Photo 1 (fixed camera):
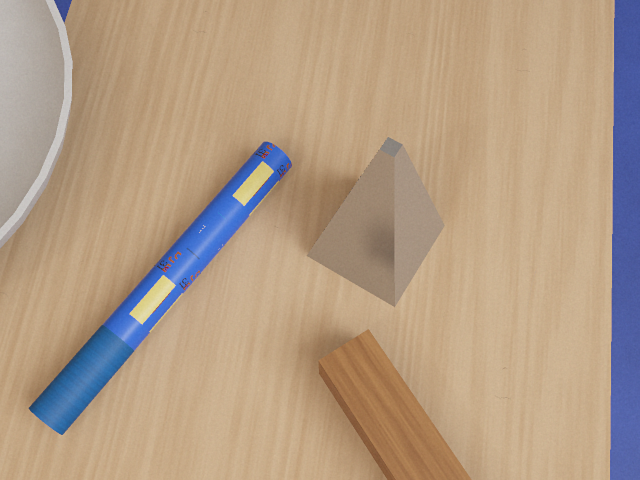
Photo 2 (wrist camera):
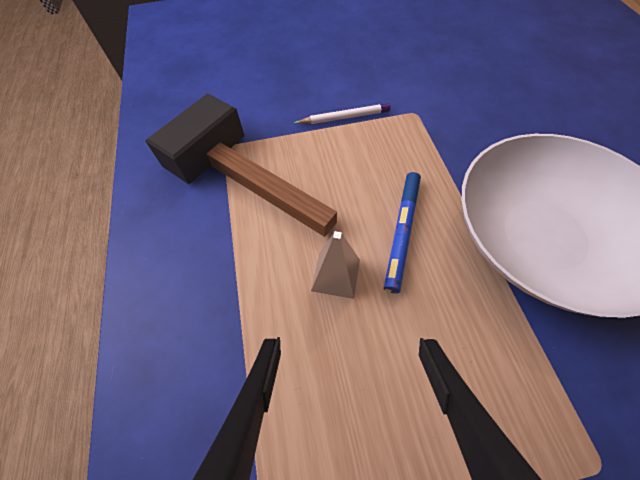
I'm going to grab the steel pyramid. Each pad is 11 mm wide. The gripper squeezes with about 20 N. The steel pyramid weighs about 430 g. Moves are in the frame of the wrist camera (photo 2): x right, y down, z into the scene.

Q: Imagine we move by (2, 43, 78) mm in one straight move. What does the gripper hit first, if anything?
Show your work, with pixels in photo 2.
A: Path of the gripper's tip: (349, 346) to (343, 369)
Height above the table: 126 mm to 37 mm
Nothing is in the way.
Answer: Nothing
